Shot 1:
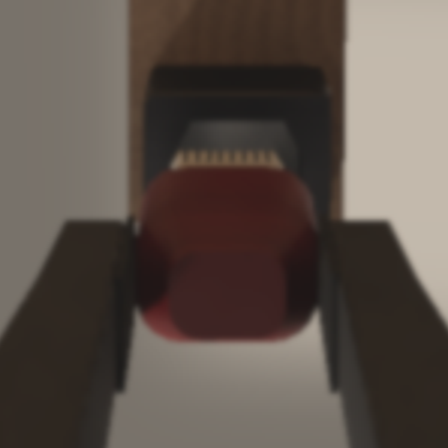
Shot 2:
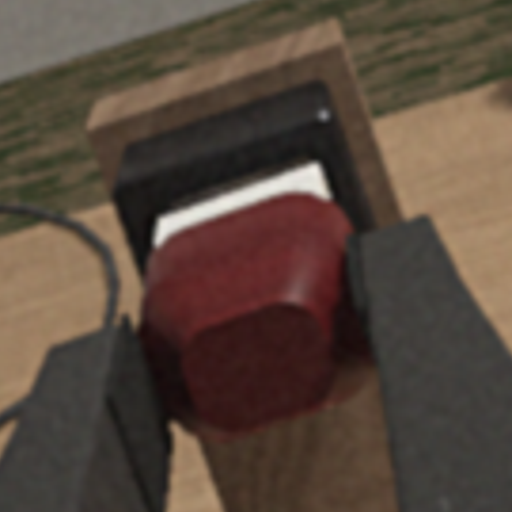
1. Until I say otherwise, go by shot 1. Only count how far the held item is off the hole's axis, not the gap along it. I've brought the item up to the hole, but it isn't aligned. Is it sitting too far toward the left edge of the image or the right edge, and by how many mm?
The left edge, 1 mm
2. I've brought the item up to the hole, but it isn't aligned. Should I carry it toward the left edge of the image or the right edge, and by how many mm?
The right edge, 1 mm
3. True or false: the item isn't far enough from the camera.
False
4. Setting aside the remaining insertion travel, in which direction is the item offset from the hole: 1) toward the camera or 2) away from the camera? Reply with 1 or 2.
2
